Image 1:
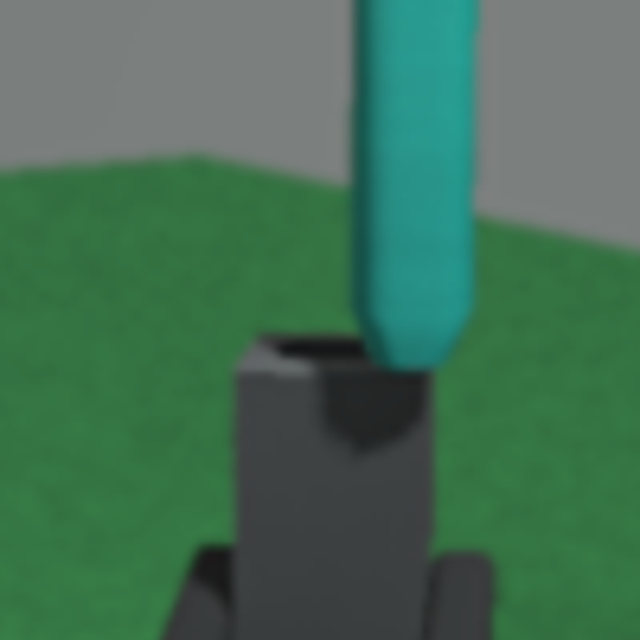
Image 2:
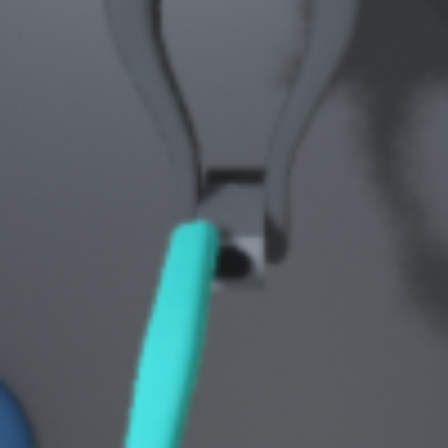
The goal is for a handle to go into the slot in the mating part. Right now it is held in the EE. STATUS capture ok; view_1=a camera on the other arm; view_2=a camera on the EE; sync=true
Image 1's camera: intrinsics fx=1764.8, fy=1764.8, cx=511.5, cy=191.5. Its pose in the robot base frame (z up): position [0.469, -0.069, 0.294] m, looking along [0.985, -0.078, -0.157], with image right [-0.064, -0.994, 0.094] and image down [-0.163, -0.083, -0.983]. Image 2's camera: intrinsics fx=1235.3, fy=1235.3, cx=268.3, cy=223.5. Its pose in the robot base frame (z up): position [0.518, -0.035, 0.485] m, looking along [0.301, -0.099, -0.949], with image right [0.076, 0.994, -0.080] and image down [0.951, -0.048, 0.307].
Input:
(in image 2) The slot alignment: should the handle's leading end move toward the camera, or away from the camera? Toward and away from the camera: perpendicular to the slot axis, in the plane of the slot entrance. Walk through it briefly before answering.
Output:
Image 2: leading end at [197, 231], slot at [227, 263]
Image 1: leading end at [410, 361], slot at [338, 350]
Let g be the gap along the axis, d the offset away from image 2's camera, and s the offset to the right in image 2
s ≈ -6.8 mm
In image 2 it looks -5.5 mm out along the axis: 0.34 g + 0.94 d + 0.04 s = -5.5
In image 1 it looks -0.8 mm out along the axis: 0.97 g + 0.23 d + 0.06 s = -0.8
Solving: g = 1.0 mm, d = -5.9 mm
Final answer: Away

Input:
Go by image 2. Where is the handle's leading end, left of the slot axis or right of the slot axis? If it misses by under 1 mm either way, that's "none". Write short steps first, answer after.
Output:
Leading end at [197, 231], slot at [227, 263]
Gap along the axis ≈ 1.1 mm
Pushed straight in, it lands at [197, 229]
Its miss has a component of 35.3 px left
Scale that way ≈ 5.19 px/mm
Offset = 35.3 / 5.19 = 6.8 mm
Final answer: Left

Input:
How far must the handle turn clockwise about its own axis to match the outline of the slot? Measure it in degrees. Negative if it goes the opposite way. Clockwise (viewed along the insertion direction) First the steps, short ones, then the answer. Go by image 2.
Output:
Across its leading end, its midline runs from [183, 233] to [210, 228]
Matched to the slot, that would run from [183, 230] to [210, 231]
So it's rolled about 12° counterclockwise
Final answer: 12

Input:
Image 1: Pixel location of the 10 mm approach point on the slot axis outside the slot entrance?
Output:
[339, 216]

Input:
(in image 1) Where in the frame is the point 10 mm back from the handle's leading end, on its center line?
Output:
[412, 220]

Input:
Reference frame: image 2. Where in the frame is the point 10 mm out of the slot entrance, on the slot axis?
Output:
[225, 282]

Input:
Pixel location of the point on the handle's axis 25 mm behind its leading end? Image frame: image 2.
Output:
[187, 277]

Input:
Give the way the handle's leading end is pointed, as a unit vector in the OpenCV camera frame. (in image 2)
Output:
[0.01, -0.31, 0.95]

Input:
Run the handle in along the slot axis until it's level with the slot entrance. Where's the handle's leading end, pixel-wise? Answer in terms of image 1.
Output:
[409, 376]
